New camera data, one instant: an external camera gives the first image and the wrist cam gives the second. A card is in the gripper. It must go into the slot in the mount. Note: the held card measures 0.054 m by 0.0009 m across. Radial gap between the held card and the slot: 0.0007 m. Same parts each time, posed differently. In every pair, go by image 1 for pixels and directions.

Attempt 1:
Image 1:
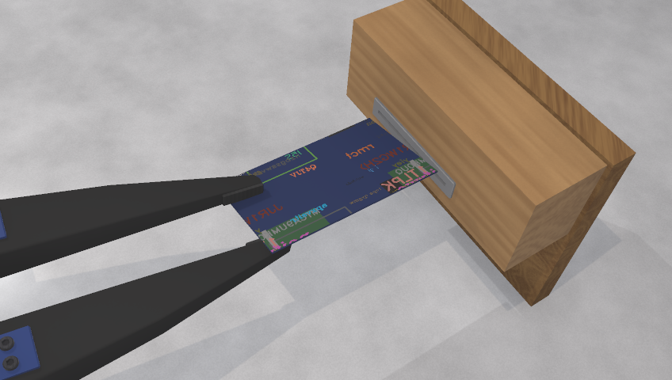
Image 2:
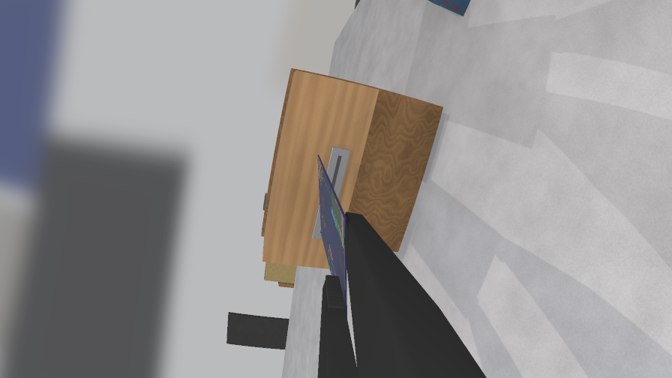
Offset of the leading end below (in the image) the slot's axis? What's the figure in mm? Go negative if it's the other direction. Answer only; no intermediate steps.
-3.2

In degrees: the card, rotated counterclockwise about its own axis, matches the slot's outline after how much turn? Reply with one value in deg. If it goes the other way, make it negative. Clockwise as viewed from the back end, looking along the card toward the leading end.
-15

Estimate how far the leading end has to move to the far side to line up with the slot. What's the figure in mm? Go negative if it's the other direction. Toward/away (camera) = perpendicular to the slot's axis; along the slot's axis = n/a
7.7

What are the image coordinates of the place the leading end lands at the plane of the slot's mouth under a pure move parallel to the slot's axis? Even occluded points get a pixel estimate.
[414, 137]

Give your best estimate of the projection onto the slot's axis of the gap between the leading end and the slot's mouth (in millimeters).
7.6

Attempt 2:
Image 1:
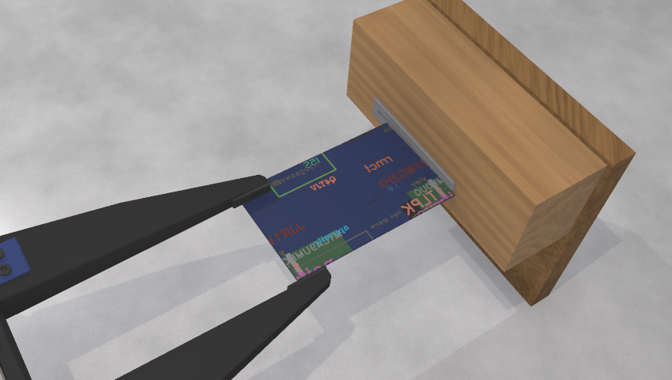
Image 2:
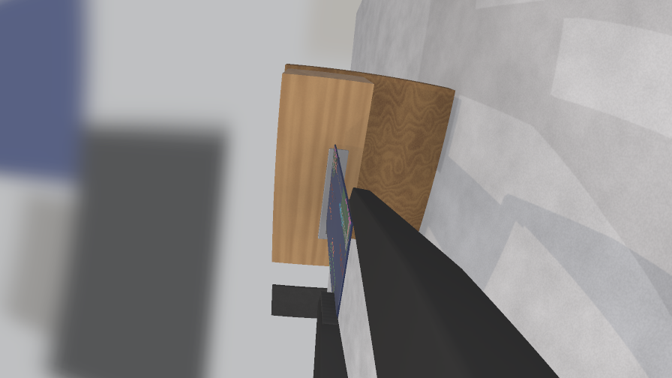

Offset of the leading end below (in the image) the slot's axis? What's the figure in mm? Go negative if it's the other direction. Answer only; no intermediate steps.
6.7

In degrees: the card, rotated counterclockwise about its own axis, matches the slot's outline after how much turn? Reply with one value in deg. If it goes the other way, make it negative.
-1

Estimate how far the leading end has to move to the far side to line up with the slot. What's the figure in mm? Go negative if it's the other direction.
6.7

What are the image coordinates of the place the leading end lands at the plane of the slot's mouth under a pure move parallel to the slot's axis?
[422, 156]

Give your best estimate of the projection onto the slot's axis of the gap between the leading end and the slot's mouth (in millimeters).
1.7

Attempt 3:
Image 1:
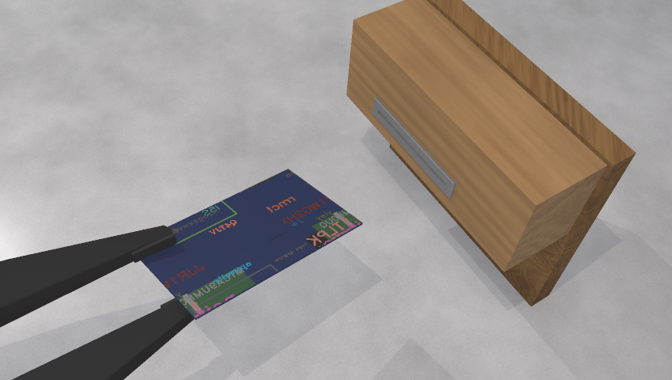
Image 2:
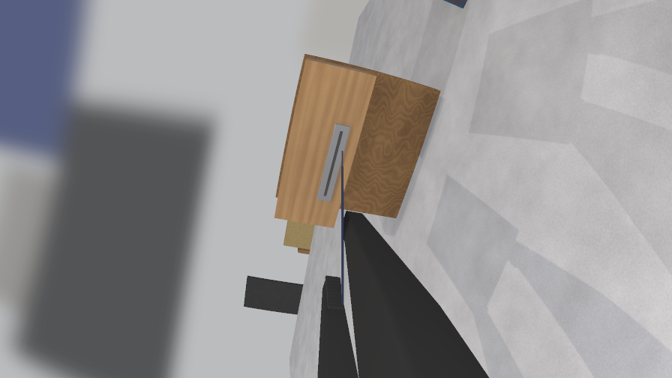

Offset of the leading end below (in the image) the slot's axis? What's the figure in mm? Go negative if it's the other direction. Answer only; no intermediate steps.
2.8

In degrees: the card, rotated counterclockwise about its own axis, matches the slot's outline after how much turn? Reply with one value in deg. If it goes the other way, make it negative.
-14

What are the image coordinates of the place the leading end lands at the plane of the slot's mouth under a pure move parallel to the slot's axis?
[412, 152]

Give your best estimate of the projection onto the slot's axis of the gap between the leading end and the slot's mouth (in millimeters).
51.8

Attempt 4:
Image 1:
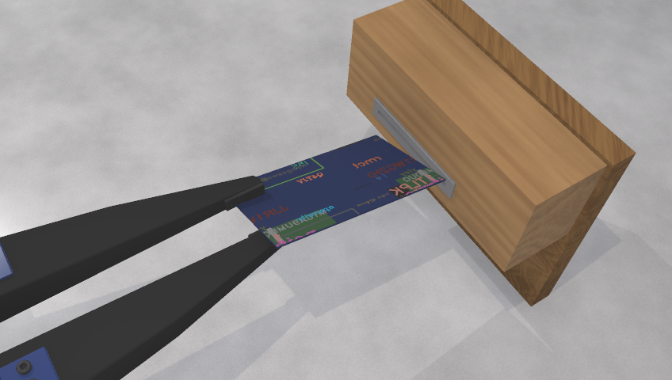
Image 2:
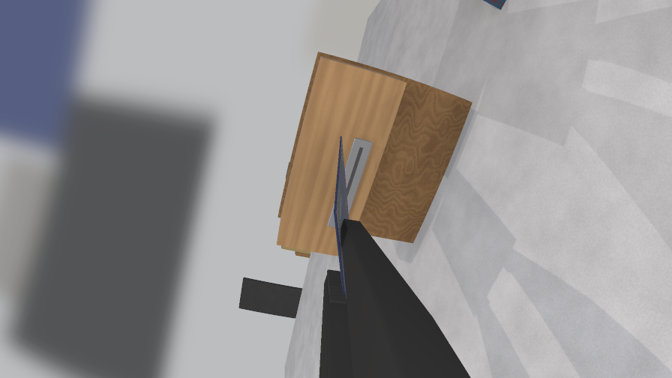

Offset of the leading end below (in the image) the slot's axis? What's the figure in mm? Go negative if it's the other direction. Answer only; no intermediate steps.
3.9

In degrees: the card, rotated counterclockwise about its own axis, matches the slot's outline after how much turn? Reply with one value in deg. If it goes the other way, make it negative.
-21

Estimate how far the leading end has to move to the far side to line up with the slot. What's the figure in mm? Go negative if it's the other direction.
9.3

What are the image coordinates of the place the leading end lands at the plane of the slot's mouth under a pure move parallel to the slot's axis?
[422, 149]

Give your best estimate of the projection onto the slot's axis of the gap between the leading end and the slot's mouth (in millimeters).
7.8

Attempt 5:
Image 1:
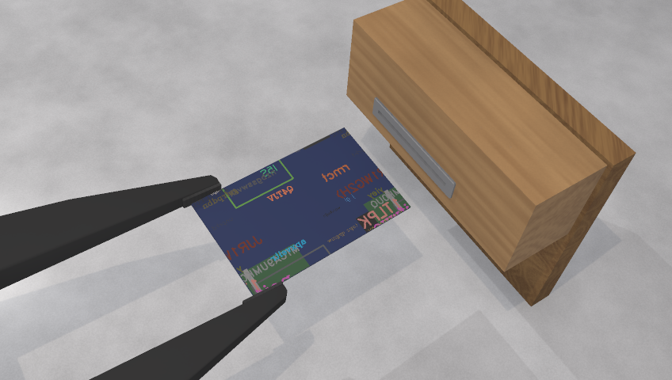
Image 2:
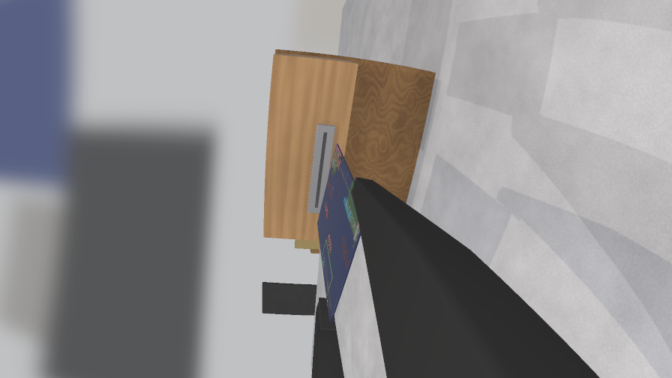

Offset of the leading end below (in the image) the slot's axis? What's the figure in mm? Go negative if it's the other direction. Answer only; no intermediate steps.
1.4

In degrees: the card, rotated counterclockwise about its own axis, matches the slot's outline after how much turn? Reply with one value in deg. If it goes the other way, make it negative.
6

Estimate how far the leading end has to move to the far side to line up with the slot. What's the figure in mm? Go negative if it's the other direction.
-2.3

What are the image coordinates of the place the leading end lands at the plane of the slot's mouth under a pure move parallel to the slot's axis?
[409, 150]

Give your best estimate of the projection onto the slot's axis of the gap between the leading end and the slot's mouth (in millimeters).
20.1
